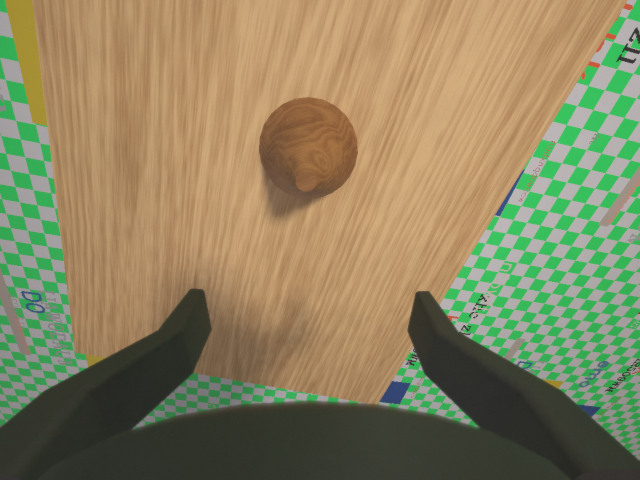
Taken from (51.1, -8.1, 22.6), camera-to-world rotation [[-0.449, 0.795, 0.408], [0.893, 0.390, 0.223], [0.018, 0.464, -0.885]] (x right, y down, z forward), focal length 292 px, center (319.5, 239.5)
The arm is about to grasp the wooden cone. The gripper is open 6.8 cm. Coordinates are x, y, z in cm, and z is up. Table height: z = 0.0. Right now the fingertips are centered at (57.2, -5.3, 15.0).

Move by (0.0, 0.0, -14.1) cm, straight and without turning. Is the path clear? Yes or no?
No
